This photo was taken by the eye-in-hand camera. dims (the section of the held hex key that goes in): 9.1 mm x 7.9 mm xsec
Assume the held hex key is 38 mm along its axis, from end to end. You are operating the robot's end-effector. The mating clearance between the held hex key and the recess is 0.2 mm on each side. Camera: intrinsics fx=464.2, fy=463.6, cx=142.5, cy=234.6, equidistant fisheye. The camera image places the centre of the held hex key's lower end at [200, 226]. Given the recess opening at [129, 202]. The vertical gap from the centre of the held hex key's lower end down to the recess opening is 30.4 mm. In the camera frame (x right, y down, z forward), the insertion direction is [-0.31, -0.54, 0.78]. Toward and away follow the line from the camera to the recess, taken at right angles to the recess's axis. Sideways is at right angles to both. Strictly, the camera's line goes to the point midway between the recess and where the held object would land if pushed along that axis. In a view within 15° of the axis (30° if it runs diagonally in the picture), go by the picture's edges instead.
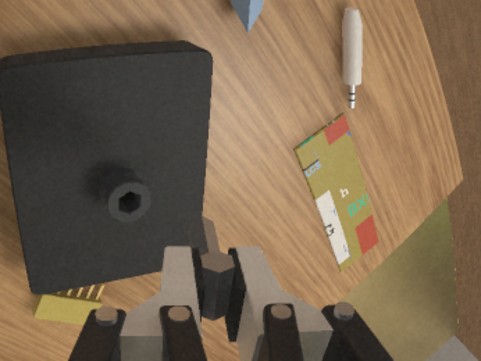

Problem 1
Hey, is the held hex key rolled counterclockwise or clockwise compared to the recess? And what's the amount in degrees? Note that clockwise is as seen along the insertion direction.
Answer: 0 degrees
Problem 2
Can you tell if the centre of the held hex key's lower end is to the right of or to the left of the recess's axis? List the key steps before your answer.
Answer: Tip at [200, 226], recess at [129, 202]
Gap along the axis ≈ 30.4 mm
Pushed straight in, it lands at [167, 183]
Its miss has a component of 41.9 px right
Scale that way ≈ 2.71 px/mm
Offset = 41.9 / 2.71 = 15.5 mm
Answer: right
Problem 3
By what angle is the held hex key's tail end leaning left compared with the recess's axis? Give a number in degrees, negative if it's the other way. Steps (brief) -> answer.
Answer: Tip at [200, 226]
30 mm back along its center line: [211, 288]
If it were straight, that would be at [244, 285]
The difference has a component of 29.3 px left
At about 3.7 px/mm, that's 29.3 / 3.7 = 7.9 mm
Its tail end leans asin(7.9 / 30) = 15° that way, so its tip points right
Answer: 15
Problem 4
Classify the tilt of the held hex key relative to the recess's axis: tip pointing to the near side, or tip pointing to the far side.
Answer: far side
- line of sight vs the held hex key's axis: 34 degrees
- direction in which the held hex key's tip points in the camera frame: [0.00, -0.56, 0.83]
